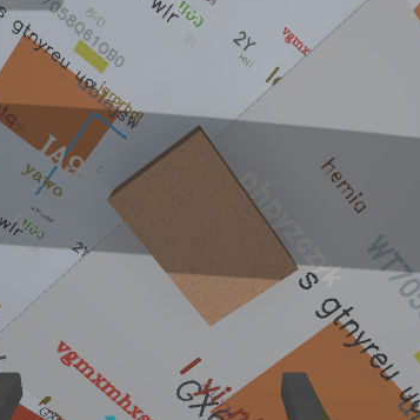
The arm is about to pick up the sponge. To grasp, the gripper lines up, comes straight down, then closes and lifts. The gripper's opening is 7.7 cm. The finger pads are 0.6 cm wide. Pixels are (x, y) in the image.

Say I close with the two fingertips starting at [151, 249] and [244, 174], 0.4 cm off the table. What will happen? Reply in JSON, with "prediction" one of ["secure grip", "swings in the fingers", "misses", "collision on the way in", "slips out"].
{"prediction": "secure grip"}
